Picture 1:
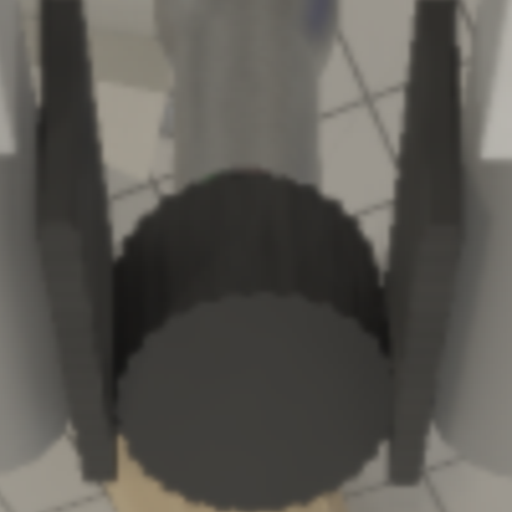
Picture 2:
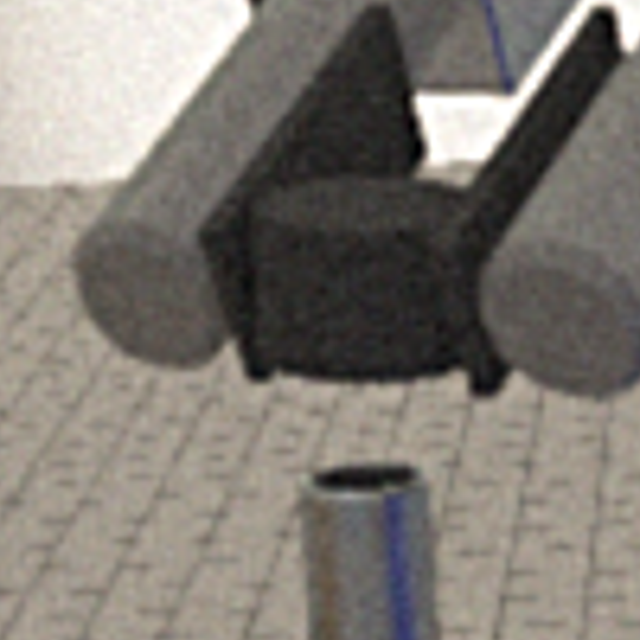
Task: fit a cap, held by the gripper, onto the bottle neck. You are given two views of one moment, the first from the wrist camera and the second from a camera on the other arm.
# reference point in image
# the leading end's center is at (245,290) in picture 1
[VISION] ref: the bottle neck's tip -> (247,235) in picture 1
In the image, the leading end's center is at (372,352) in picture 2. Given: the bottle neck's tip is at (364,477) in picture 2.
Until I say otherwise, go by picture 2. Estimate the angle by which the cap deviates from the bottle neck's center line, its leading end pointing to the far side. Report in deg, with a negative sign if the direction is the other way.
+2
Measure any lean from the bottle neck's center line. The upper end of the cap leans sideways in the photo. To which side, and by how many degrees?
Right, 3°
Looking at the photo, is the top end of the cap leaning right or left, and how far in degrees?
Right, 3°
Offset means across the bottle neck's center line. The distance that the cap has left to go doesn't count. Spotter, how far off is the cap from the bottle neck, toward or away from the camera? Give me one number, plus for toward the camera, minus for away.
-2 mm
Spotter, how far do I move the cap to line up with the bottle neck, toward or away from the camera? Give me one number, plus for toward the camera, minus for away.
+2 mm
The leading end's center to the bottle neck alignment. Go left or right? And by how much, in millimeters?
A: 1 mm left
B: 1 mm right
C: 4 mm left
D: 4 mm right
A
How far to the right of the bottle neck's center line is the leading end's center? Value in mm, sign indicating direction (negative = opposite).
+1
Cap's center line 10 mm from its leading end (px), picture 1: (255,397)
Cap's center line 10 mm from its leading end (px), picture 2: (371,218)
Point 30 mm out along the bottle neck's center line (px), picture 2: (339,67)
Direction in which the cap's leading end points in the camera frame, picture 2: [0.03, 0.87, 0.49]
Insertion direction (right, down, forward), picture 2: [0.08, 0.89, 0.45]
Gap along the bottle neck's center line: 9 mm
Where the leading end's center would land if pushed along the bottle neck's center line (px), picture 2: (379,469)
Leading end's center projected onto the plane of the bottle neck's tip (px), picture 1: (245,203)
